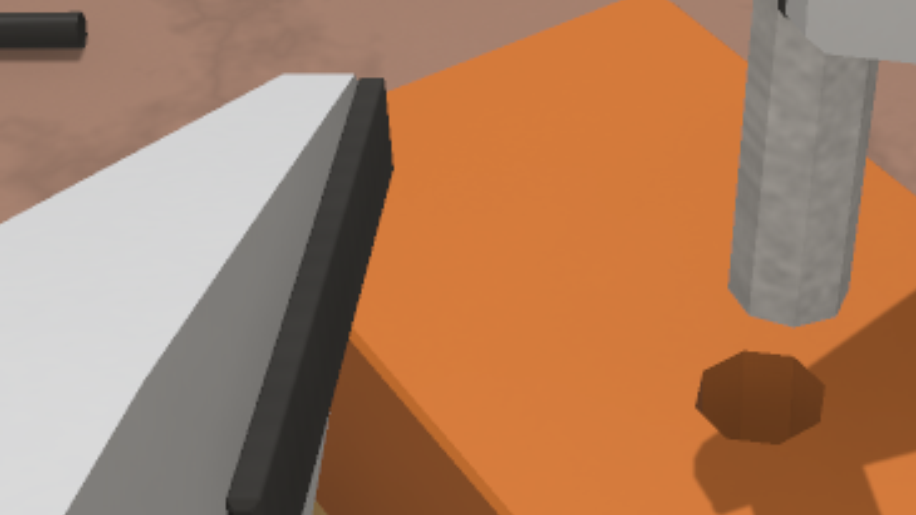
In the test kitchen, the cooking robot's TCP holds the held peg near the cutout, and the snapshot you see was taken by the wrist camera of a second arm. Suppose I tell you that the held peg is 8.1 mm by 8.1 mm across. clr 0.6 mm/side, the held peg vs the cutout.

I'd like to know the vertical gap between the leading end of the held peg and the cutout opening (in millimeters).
9.7 mm

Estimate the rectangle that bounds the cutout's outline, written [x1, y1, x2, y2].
[696, 351, 824, 443]

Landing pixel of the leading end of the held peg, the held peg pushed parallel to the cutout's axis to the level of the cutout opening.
(783, 385)

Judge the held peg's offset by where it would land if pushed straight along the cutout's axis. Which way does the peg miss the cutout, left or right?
right

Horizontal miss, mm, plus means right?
1.7 mm

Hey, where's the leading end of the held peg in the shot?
(788, 289)

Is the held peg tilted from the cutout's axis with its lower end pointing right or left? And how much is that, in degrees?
left, 3°

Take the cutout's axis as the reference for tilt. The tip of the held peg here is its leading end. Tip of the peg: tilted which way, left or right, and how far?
3° to the left

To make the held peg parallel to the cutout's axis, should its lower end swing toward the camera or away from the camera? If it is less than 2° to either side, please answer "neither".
away

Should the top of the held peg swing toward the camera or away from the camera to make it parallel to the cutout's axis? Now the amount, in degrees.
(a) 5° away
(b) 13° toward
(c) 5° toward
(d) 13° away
c

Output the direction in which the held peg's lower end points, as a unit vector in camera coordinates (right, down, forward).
[-0.07, 0.82, 0.57]

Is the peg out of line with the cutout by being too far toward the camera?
No

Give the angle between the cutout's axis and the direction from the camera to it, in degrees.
45°

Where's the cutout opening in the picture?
(760, 396)
